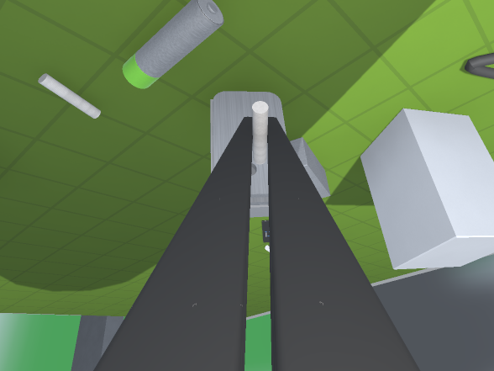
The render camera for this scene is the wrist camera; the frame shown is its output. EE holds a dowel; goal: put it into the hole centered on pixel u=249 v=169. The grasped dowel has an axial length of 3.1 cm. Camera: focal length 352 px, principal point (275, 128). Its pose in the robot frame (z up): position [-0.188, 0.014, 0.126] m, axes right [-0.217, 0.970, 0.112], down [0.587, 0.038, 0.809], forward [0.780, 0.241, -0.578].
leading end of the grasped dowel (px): (259, 158)
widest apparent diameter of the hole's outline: 15 px
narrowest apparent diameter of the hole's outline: 13 px
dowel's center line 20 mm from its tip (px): (260, 128)
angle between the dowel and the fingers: 70°
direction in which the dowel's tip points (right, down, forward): [-0.04, 0.60, 0.80]
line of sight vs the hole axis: 30°
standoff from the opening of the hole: 16.1 mm
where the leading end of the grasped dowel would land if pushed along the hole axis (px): (255, 178)
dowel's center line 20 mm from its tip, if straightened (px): (266, 129)

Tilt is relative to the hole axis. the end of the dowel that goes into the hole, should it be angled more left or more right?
left

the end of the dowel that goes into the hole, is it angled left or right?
right

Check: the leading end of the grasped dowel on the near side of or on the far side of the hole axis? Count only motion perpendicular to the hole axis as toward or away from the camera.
near side

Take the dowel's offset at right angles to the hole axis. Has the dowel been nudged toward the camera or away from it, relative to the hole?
Toward it

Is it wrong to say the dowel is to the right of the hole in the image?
No

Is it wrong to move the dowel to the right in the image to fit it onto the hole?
Yes

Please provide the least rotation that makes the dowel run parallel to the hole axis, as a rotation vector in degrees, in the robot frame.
[0, 1, -6]

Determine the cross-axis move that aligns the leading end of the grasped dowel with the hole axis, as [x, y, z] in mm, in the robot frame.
[0.2, -2.4, -4.5]

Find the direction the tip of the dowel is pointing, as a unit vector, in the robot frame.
[0.98, 0.18, 0.03]
